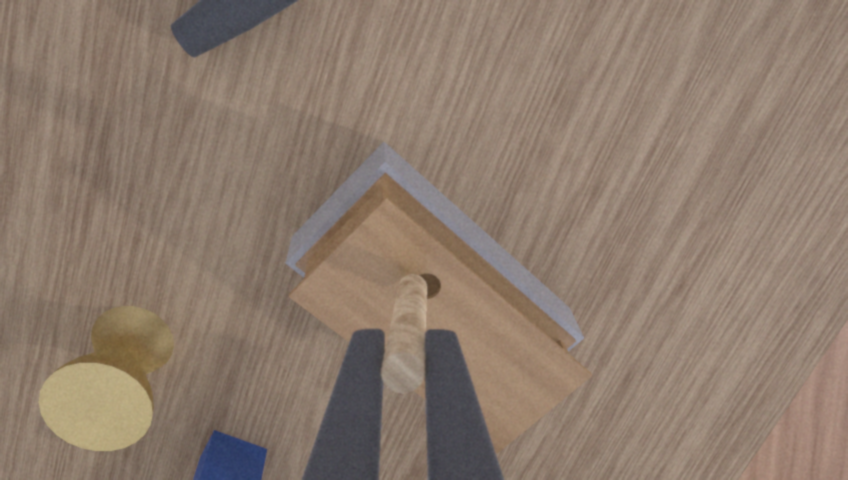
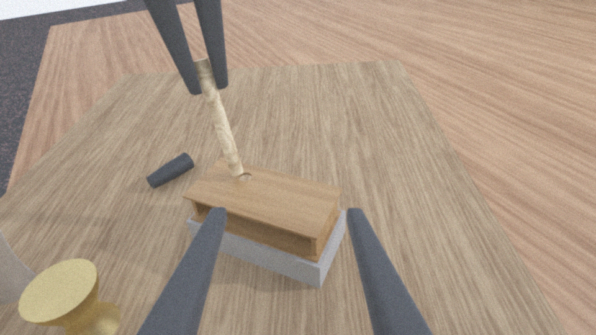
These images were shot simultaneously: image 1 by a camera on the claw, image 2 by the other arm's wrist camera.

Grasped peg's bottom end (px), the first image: (412, 288)
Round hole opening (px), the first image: (426, 286)
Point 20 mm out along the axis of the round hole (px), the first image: (431, 321)
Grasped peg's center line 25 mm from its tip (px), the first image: (410, 309)
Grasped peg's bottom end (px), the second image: (237, 172)
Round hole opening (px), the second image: (245, 176)
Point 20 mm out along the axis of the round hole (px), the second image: (240, 152)
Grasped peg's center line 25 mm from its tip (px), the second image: (225, 137)
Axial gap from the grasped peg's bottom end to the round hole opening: 3.7 mm
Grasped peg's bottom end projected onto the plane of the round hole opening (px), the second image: (238, 177)
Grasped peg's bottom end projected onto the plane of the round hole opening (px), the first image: (412, 282)
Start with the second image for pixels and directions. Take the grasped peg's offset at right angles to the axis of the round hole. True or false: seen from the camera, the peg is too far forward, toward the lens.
False
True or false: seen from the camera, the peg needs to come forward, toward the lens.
True
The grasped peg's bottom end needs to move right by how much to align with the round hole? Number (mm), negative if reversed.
4.5
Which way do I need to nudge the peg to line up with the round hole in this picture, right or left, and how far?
Right, 4.5 mm
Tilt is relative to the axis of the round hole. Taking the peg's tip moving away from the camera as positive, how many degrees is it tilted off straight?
-15°
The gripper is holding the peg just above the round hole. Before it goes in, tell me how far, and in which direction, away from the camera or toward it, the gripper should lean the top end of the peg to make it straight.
15 degrees, toward the camera
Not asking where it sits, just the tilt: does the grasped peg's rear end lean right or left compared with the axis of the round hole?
Left
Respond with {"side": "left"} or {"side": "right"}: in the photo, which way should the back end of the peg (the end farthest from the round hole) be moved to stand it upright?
{"side": "right"}
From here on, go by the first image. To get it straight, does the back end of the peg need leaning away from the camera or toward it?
Away from the camera
